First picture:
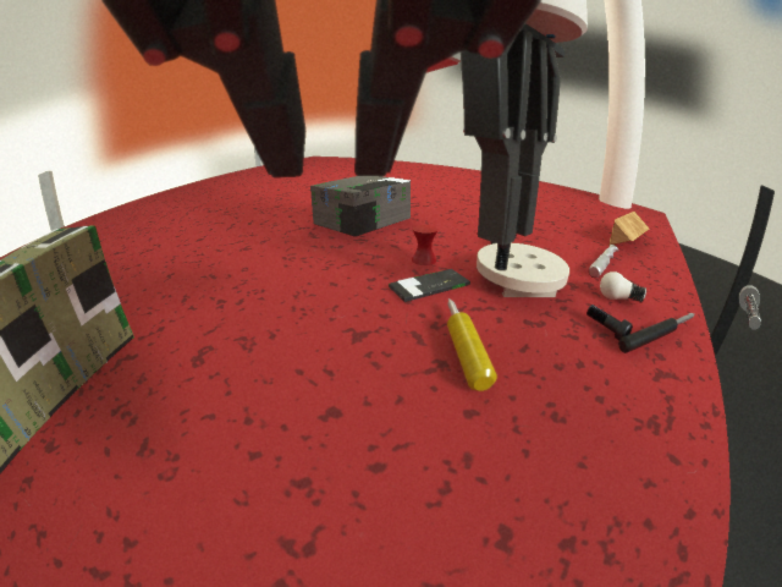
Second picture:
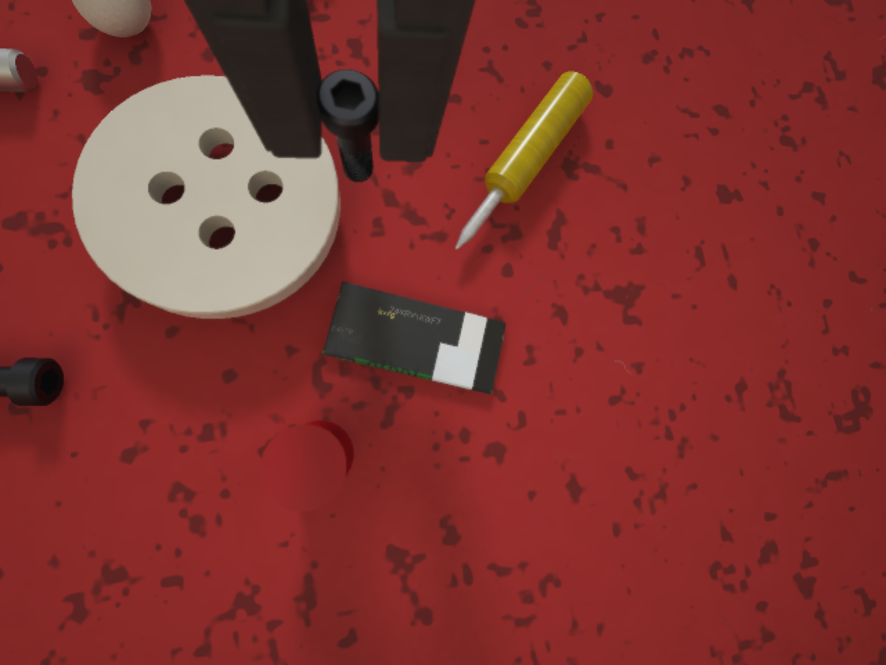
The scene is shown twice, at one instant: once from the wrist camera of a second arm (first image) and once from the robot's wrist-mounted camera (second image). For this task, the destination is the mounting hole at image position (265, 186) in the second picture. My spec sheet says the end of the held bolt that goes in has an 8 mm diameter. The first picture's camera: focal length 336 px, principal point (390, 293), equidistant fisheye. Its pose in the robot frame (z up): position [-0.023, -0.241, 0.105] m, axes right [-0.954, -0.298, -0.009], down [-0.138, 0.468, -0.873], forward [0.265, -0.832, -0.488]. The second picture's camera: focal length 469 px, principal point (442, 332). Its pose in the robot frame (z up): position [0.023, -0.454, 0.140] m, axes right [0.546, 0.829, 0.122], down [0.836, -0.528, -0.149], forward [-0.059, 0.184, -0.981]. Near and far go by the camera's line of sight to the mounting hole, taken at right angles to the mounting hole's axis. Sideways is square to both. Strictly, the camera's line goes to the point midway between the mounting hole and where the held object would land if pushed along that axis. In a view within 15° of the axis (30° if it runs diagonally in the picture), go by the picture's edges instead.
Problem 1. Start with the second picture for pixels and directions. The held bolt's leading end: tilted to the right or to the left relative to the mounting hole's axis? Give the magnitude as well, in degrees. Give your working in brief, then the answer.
Leading end at (358, 168)
20 mm back along its center line: (351, 123)
If it were straight, that would be at (353, 123)
The difference has a component of 1.3 px to the left
At about 4.55 px/mm, that's 1.3 / 4.55 = 0.3 mm
Its tail end leans asin(0.3 / 20) = 1° that way, so its leading end points to the right
So: right, 1°
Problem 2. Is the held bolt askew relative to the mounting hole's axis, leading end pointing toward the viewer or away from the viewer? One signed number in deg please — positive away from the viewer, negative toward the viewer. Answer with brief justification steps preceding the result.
If it were straight, the held bolt would be seen about 28° from end-on
It's seen about 28° from end-on
Its tail end leans 28 - 28 = 0°
So: 0
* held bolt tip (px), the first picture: (500, 268)
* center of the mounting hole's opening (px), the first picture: (515, 265)
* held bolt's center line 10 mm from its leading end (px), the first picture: (503, 252)
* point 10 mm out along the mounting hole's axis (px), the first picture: (517, 251)
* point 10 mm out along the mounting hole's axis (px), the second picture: (255, 168)
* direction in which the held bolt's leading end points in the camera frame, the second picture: [-0.11, 0.15, 0.98]
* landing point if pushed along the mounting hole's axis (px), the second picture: (359, 180)
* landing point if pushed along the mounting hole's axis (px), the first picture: (499, 278)
